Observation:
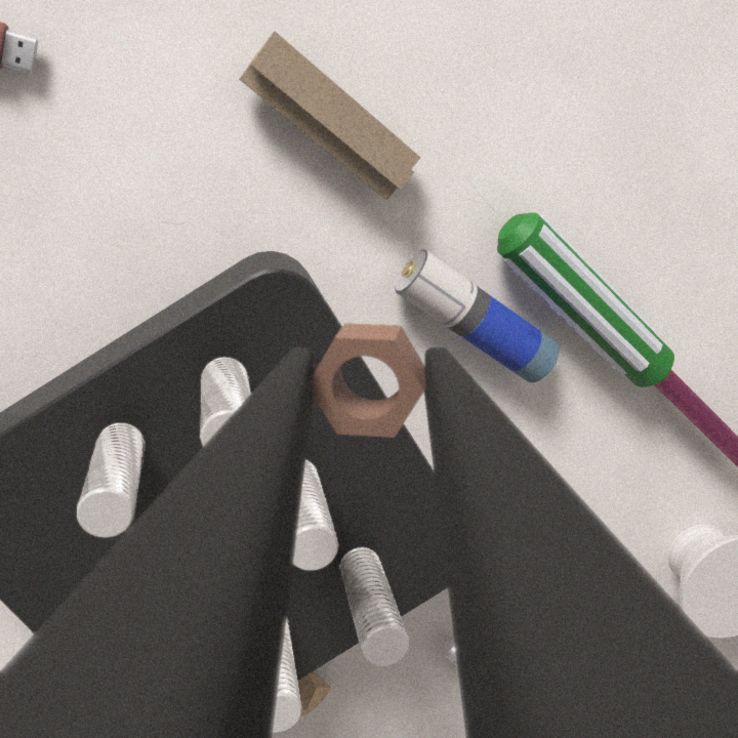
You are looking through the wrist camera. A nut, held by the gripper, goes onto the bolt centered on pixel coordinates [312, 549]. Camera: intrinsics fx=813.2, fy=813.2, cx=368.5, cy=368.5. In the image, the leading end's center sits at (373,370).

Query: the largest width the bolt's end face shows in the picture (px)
51 px
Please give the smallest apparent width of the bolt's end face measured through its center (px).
43 px
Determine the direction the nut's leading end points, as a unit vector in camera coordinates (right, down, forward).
[0.15, -0.32, 0.93]
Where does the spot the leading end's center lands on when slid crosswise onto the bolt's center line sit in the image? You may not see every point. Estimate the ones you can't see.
(319,576)
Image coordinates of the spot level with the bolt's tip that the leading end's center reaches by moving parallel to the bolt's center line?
(363,353)
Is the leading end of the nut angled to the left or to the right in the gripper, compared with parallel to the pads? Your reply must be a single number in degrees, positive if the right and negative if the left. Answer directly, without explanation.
9
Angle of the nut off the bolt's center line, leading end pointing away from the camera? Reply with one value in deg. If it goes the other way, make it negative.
6
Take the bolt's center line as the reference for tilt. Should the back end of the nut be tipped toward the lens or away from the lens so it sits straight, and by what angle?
Away from the lens, 6°
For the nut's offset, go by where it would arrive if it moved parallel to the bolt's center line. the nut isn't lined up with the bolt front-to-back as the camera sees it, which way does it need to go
back, away from the camera
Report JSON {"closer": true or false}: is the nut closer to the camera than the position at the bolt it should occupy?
{"closer": true}
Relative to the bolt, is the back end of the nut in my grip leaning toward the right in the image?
No
